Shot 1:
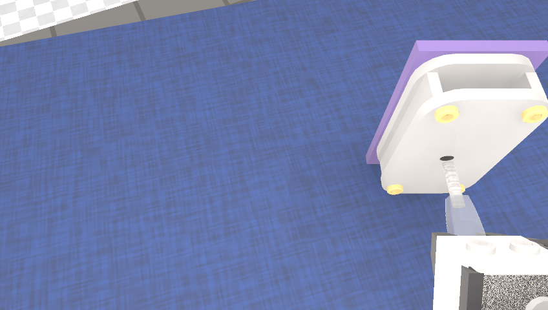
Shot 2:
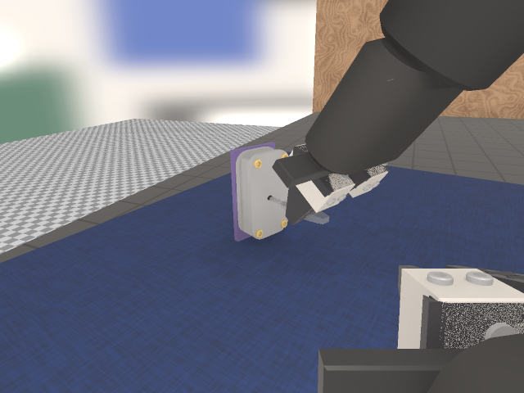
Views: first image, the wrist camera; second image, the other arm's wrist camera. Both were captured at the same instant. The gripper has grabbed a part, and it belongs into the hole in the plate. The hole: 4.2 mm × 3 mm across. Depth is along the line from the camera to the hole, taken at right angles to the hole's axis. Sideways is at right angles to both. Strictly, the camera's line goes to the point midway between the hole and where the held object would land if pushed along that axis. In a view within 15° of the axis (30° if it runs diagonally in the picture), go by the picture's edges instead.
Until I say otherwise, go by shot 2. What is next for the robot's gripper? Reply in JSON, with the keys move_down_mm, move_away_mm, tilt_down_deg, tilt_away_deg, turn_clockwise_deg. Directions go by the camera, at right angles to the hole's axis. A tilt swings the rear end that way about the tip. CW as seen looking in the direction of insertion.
{"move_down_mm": 0.0, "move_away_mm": 0.0, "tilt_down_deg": 0, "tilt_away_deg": 0, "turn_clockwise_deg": 0}

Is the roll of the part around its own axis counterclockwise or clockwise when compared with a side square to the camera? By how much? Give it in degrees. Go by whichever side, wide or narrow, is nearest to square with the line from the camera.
Hard to tell from this view: probably between 22.0° clockwise and 40.0° counterclockwise. A closer look or another angle would help.

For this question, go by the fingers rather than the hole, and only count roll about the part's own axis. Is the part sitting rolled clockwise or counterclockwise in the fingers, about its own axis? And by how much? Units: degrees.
Can't tell exactly from this view: probably between 18.0° clockwise and 12.0° counterclockwise. I'd look again from closer, or from another side.

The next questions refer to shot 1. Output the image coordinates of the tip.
(447,162)

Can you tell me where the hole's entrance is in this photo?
(446,158)

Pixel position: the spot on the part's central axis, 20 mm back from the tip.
(462,221)

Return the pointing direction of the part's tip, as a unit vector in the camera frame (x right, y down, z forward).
[0.00, -0.87, 0.49]

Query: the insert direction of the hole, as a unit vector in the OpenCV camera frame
[0.00, -0.87, 0.49]

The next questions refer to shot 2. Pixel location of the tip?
(271,198)

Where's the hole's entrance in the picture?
(269,197)

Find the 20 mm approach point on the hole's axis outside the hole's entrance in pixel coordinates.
(290,206)

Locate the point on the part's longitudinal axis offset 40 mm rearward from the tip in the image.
(316,216)

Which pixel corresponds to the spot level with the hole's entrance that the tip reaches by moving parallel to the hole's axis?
(269,197)

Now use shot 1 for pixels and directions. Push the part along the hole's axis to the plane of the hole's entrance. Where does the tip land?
(446,158)

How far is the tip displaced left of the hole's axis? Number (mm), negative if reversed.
0.0
